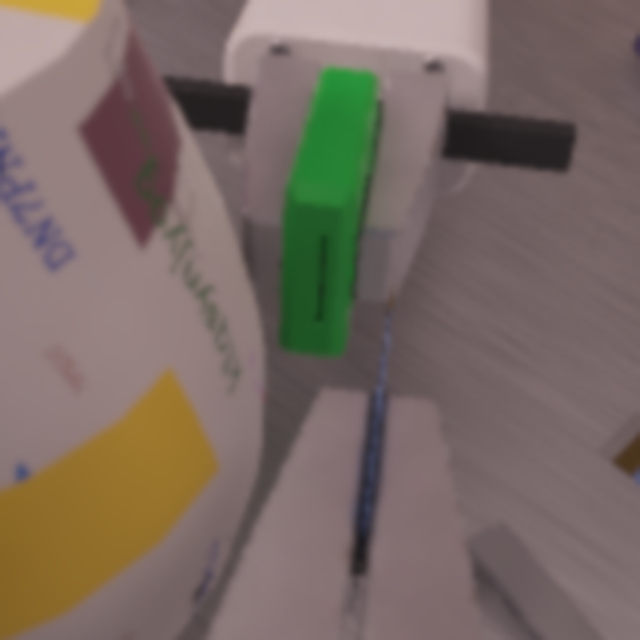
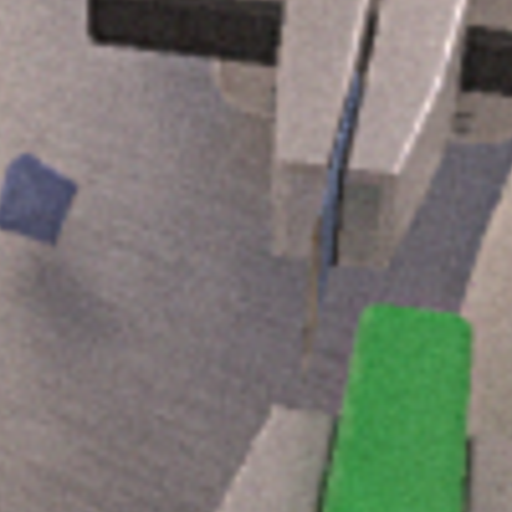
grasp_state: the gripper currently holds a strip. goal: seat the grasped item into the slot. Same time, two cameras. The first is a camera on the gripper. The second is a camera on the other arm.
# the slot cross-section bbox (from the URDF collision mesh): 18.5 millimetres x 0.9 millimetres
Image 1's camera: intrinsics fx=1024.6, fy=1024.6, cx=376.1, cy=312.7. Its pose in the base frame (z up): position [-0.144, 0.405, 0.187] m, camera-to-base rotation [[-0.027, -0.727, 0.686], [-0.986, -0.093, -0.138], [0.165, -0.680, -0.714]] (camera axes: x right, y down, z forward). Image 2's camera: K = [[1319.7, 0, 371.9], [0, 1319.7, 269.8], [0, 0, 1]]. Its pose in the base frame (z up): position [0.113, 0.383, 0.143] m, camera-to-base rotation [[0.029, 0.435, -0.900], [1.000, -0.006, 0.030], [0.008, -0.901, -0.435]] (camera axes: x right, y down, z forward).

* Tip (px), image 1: [388, 317]
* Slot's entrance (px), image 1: [321, 281]
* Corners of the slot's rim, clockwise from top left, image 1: [321, 236], [326, 237], [321, 323], [316, 322]
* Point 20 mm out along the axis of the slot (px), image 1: [306, 352]
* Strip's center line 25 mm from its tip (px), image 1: [376, 420]
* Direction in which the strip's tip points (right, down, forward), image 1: [0.08, -0.60, 0.80]
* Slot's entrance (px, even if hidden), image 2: [394, 419]
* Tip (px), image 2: [305, 323]
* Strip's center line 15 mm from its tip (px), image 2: [322, 255]
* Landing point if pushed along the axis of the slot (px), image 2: [289, 385]
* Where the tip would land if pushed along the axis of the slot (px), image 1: [393, 275]
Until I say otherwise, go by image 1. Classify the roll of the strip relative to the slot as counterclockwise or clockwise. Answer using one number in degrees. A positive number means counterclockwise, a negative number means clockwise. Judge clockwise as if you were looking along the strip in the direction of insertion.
-1
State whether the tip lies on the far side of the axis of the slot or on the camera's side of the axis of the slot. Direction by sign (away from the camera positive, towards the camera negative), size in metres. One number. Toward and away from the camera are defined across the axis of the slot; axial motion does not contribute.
-0.004
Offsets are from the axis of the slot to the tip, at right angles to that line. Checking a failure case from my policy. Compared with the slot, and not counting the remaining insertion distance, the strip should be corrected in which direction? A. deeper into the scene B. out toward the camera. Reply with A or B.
A
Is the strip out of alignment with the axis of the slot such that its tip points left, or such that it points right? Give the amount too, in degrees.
0°
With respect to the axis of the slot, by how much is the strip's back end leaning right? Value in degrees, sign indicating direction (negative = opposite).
0
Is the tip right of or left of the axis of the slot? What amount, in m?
0.012 m right
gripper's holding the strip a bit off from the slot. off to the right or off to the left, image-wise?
to the right
